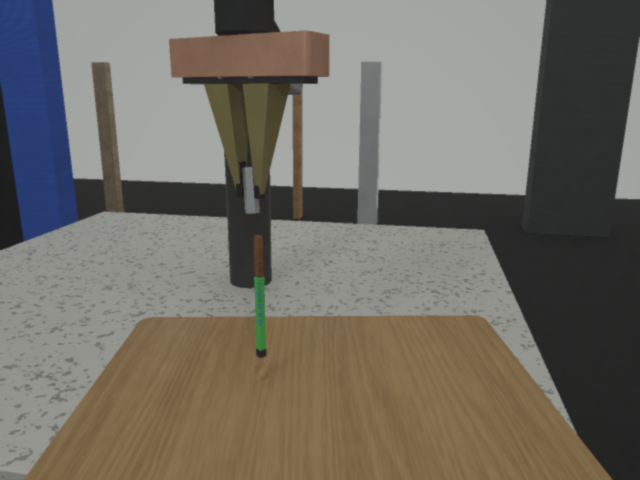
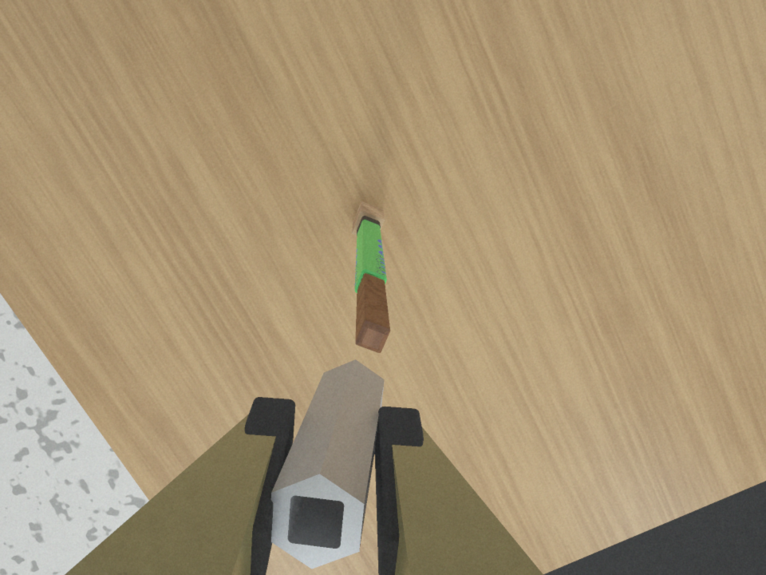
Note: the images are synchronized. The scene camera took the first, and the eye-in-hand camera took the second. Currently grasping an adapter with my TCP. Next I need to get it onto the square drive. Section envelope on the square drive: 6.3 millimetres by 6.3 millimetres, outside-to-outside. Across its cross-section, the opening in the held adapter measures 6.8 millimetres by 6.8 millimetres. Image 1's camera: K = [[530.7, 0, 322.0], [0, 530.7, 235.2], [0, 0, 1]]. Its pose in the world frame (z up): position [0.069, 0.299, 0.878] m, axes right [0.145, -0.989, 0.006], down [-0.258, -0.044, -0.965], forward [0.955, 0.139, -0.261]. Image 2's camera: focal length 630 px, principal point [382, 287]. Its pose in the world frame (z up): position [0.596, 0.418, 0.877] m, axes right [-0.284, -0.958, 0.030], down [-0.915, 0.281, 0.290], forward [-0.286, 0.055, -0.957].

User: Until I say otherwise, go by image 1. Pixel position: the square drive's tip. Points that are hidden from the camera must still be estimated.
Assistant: [258, 235]
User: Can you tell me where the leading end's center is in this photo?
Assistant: [252, 212]
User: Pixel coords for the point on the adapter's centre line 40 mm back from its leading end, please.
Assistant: [249, 170]
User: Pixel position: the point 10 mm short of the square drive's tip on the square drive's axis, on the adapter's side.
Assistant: [257, 225]
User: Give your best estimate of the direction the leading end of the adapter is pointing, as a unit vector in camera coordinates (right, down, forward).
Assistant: [0.05, 0.99, 0.16]
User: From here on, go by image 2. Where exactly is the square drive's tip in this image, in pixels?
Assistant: [372, 338]
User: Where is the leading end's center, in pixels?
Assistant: [352, 391]
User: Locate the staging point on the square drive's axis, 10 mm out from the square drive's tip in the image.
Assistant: [373, 356]
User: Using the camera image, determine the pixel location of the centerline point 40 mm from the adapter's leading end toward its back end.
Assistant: [319, 509]
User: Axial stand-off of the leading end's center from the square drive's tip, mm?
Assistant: 22.3 mm
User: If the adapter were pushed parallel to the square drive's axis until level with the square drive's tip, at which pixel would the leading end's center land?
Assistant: [354, 347]
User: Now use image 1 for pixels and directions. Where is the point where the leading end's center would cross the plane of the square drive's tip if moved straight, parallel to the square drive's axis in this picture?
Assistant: [253, 235]
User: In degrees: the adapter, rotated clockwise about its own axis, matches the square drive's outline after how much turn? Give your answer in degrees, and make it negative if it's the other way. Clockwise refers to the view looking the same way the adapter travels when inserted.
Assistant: 16
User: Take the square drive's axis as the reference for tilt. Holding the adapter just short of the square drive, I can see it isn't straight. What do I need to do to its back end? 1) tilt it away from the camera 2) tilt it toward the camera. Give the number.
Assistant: 2
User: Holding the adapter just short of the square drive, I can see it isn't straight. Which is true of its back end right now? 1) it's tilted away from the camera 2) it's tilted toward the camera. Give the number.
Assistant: 1
